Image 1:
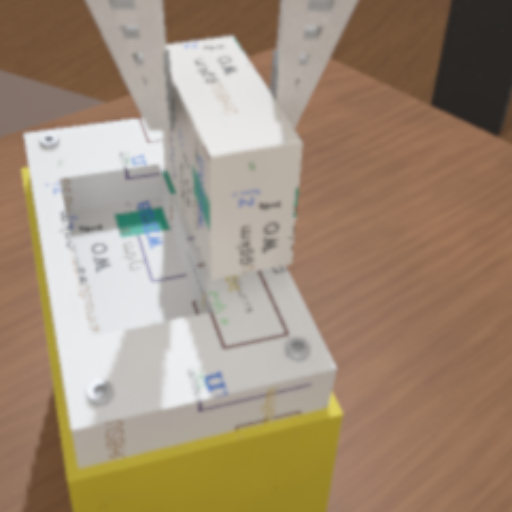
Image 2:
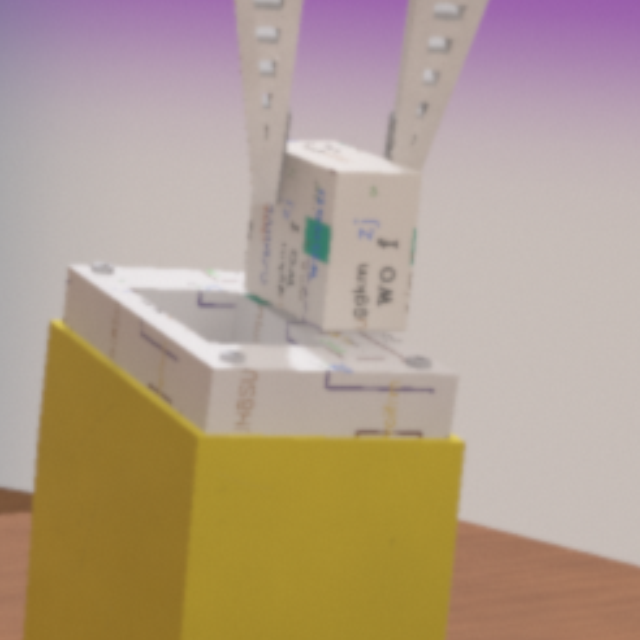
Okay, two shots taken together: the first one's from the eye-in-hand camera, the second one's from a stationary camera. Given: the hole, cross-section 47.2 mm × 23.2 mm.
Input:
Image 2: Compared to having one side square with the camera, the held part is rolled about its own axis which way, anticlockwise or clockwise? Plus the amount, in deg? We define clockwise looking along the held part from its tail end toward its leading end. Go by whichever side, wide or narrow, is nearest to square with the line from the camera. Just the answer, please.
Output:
24° anticlockwise
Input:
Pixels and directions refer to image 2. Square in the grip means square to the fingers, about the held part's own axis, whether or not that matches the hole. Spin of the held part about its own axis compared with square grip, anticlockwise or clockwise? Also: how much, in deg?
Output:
17° anticlockwise
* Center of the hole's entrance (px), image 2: (223, 316)
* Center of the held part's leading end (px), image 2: (322, 309)
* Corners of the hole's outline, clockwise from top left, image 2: (126, 287), (237, 291), (328, 347), (209, 343)
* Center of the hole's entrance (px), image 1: (129, 239)
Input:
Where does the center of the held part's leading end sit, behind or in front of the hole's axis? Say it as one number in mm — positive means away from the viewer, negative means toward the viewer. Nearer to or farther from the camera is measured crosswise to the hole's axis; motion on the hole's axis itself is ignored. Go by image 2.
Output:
11.1
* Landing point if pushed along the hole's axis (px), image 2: (321, 315)
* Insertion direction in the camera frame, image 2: [-0.09, 0.95, 0.28]
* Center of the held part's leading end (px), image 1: (222, 208)
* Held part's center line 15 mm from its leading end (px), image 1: (222, 152)
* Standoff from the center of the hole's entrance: 1.2 mm
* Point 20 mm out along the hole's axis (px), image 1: (124, 162)
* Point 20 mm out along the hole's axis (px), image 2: (236, 211)
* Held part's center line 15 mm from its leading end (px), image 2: (329, 232)
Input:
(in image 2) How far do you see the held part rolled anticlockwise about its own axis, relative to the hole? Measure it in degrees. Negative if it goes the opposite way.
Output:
0
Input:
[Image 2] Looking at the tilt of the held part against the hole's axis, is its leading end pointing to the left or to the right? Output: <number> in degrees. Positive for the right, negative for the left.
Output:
2
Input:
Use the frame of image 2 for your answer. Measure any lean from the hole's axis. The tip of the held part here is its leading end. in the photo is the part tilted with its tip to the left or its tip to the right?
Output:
right
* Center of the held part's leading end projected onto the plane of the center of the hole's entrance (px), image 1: (222, 213)
